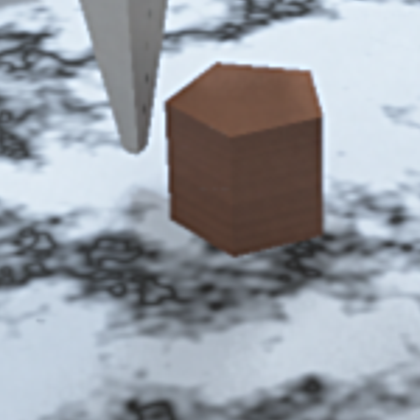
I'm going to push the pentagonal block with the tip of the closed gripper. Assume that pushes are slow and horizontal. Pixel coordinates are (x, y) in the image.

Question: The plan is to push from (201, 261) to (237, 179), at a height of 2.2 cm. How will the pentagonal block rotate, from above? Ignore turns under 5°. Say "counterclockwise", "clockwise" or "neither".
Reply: neither
